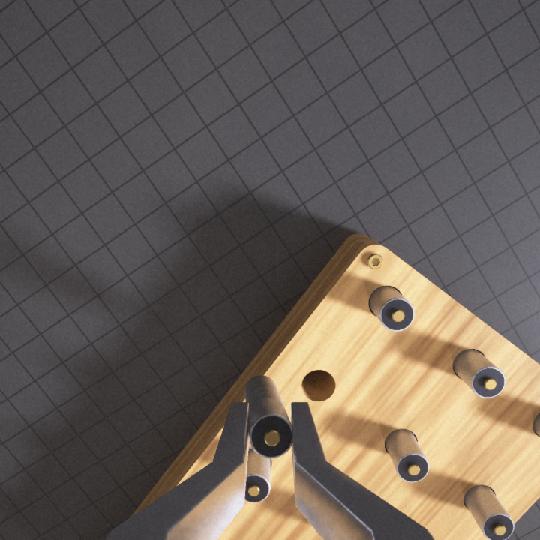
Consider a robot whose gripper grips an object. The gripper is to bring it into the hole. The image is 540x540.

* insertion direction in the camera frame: [0.00, -0.19, 0.98]
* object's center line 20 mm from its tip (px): (265, 408)
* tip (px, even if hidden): (260, 391)
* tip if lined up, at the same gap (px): (320, 394)
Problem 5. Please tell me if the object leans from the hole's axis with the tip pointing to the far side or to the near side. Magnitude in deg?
11.2° to the far side
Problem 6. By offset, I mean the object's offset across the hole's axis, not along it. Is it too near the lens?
Yes
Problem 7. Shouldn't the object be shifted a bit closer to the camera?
No
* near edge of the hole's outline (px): (317, 369)
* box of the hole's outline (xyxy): [301, 369, 335, 401]
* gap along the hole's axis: 7.0 mm
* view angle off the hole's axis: 25.1°
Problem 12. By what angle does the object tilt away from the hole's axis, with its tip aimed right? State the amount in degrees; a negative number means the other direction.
-5.7
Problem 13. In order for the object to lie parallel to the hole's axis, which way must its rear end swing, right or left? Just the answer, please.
left
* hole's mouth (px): (318, 385)
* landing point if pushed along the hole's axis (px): (261, 382)
